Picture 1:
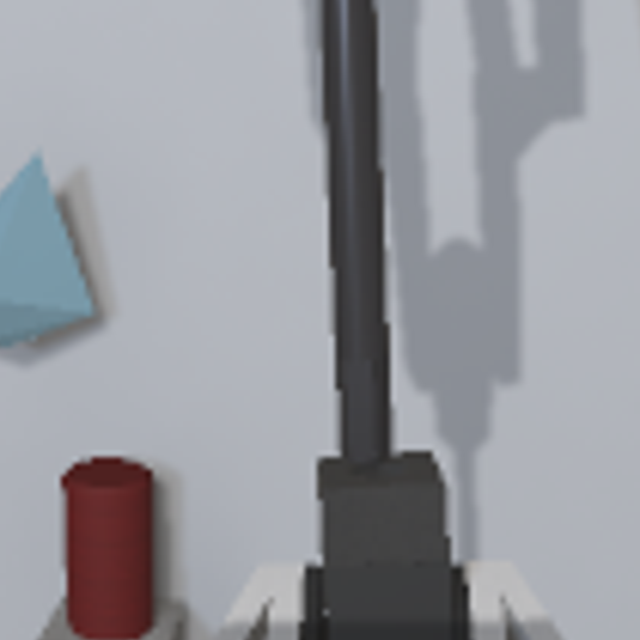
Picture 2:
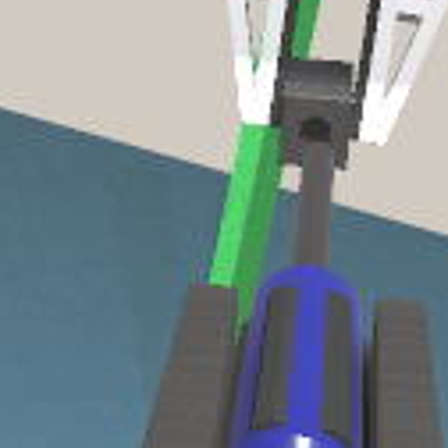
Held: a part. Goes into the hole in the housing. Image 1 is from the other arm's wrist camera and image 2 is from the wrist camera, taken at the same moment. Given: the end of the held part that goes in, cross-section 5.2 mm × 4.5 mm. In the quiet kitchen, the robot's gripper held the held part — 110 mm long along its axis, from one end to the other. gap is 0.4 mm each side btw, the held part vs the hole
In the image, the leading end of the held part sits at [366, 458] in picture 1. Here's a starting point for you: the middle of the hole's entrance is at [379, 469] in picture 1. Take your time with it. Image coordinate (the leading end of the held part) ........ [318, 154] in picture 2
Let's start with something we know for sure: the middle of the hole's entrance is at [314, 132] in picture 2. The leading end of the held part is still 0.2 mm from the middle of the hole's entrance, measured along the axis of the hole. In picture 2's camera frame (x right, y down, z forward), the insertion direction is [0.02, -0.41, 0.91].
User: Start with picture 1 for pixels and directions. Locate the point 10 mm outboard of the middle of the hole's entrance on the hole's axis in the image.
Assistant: [374, 364]

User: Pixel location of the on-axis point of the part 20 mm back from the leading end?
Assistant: [357, 250]

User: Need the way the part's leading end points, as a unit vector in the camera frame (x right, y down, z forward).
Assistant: [0.04, 0.99, 0.15]

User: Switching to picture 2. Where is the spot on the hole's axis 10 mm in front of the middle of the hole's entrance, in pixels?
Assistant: [313, 151]

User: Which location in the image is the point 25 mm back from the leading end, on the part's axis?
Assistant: [314, 206]

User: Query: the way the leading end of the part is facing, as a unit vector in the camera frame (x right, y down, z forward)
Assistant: [0.02, -0.41, 0.91]

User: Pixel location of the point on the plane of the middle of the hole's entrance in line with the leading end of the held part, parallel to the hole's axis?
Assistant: [318, 154]

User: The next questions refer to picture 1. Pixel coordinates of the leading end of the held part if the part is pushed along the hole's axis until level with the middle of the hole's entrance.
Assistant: [366, 460]

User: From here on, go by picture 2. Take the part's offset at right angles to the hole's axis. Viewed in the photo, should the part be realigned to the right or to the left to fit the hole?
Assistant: Left

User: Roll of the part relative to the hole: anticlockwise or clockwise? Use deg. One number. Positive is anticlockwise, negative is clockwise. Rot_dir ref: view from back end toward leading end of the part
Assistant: 17.7

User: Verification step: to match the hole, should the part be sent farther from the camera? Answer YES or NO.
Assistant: NO

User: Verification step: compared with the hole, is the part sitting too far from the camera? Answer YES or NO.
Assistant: YES

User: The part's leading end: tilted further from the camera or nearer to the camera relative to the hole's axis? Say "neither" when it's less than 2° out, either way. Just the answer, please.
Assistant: neither

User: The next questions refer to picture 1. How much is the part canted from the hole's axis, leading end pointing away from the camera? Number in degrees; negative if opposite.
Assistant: 0.0
